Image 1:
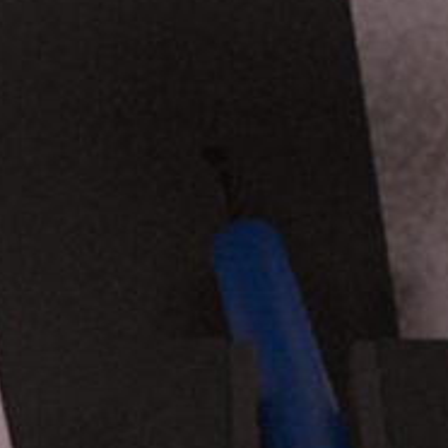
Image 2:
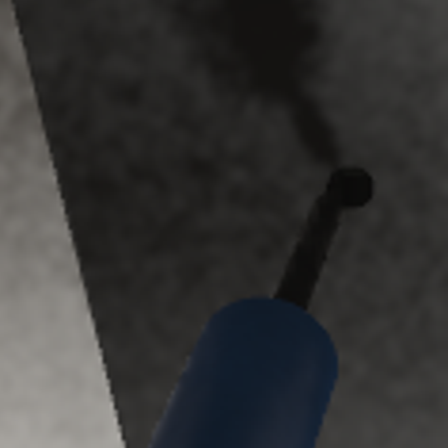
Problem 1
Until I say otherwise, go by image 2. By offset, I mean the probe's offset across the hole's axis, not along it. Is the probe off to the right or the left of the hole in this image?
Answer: The left

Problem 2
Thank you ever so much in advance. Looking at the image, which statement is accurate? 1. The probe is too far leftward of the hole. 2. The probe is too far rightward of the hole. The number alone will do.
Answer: 1

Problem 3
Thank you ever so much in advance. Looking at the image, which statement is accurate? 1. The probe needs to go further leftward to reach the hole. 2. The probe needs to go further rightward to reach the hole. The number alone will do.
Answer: 2

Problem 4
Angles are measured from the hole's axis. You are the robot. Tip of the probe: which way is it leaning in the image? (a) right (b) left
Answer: a

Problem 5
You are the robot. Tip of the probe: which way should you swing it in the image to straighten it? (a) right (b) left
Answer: b

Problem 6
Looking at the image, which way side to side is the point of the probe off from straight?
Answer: Right

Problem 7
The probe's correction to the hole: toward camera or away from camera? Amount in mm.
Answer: Away from camera, 0.6 mm.

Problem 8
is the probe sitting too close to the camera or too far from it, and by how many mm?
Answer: too close to the camera, 0.6 mm

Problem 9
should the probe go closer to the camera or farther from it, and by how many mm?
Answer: farther from the camera, 0.6 mm
